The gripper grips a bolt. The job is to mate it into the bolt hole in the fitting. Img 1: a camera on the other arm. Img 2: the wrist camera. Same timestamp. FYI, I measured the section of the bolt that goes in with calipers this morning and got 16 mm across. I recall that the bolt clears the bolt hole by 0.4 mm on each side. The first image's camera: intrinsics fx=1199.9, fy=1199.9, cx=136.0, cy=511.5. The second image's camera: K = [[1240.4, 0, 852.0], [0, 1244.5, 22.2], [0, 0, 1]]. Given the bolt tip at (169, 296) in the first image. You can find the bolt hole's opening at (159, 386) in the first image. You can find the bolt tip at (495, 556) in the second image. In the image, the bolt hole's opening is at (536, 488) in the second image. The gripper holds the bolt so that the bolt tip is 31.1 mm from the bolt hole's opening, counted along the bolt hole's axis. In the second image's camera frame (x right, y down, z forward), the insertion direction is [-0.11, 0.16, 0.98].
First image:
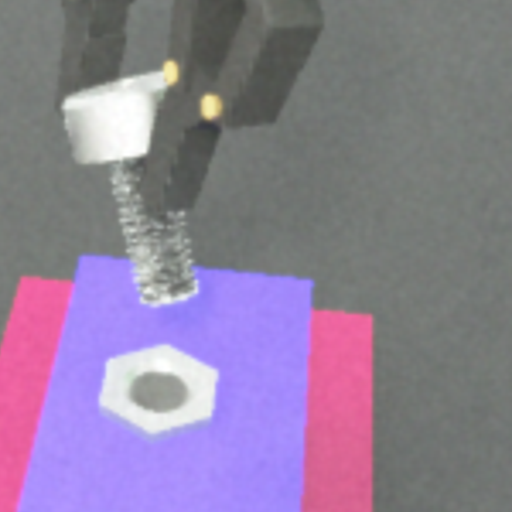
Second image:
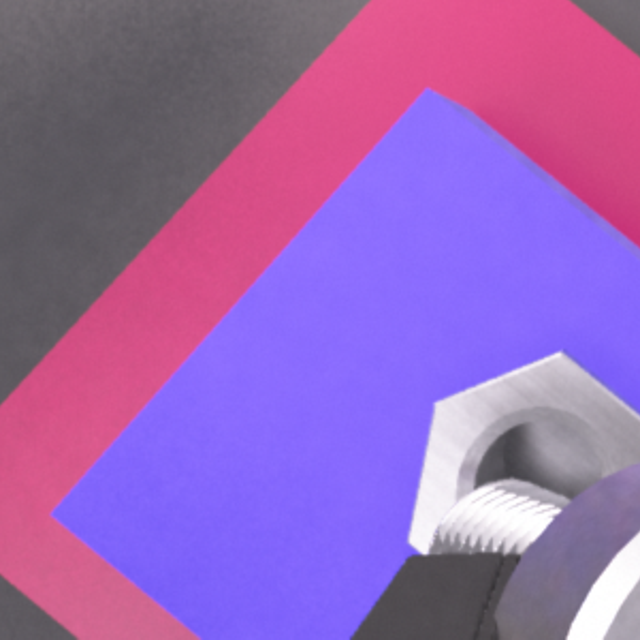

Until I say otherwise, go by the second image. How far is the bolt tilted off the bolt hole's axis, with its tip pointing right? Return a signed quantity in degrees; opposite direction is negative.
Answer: -29
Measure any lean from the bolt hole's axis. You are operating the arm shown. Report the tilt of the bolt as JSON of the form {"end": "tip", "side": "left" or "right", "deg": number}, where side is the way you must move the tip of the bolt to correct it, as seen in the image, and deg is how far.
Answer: {"end": "tip", "side": "right", "deg": 29}
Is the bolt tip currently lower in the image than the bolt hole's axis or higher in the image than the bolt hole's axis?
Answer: lower
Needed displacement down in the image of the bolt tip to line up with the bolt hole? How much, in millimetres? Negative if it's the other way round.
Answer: -1
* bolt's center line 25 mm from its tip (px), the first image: (147, 199)
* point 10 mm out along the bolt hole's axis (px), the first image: (161, 358)
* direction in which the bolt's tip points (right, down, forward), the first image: [0.22, 0.89, 0.41]
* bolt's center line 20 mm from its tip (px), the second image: (571, 599)
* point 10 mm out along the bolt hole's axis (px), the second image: (525, 504)
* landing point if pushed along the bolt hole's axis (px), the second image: (535, 495)
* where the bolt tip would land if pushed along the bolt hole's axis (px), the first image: (162, 385)
